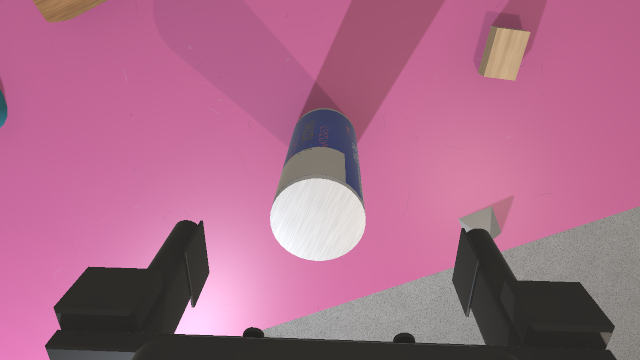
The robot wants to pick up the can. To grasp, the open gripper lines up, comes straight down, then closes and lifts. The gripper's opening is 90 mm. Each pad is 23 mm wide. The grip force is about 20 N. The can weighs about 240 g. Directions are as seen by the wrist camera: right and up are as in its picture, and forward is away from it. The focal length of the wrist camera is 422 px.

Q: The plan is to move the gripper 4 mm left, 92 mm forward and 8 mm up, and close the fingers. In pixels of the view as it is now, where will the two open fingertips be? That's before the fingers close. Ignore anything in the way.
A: [243, 208] and [398, 212]

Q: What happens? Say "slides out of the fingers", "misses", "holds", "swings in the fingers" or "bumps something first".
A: holds
